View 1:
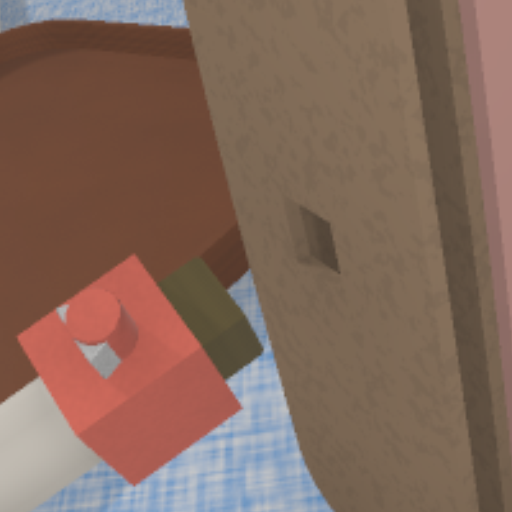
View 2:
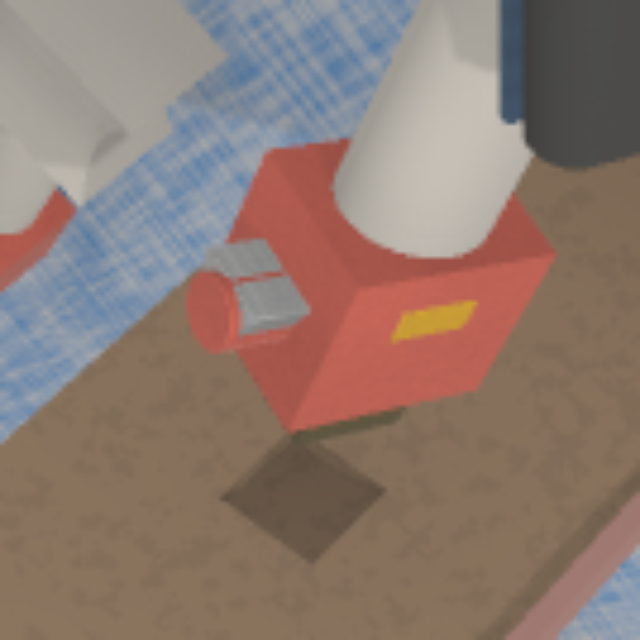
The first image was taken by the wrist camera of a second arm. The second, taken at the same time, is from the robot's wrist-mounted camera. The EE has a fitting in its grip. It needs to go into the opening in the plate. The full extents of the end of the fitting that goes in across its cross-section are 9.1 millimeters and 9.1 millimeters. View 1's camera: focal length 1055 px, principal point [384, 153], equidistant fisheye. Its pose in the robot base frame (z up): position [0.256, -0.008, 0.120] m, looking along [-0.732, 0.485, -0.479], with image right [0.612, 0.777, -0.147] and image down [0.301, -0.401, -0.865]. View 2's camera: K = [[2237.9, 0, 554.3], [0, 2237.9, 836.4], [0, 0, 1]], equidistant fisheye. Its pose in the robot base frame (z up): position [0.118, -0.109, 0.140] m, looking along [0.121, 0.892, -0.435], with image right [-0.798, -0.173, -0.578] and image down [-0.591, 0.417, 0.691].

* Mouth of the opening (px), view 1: [312, 243]
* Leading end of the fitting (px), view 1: [232, 303]
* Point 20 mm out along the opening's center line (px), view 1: [155, 328]
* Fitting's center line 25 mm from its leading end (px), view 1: [39, 440]
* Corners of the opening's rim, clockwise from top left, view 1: [281, 193], [329, 222], [344, 294], [297, 262]
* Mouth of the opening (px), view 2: [303, 493]
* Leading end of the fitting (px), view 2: [316, 391]
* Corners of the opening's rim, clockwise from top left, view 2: [219, 497], [295, 424], [387, 489], [312, 565]
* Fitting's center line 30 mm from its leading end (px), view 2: [467, 98]
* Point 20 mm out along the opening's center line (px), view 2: [325, 338]
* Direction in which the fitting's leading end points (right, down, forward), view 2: [-0.40, 0.50, 0.77]
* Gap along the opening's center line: 1.1 cm
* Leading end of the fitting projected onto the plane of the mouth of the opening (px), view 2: [304, 476]
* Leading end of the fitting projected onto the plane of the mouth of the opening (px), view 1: [319, 256]
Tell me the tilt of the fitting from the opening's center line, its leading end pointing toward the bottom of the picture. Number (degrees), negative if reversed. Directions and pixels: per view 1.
-7
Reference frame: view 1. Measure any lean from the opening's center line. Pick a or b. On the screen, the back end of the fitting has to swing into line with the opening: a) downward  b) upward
b
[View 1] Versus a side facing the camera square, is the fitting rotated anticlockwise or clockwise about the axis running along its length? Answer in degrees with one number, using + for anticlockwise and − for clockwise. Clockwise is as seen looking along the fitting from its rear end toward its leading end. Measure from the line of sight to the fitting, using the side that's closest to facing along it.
30
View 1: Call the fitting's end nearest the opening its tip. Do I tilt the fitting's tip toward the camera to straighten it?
No.
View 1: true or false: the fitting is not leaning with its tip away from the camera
true
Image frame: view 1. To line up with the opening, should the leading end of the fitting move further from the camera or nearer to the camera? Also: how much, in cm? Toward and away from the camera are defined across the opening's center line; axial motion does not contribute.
0.0 cm
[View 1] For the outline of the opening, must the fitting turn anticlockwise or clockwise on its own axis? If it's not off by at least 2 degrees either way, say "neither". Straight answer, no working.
Anticlockwise
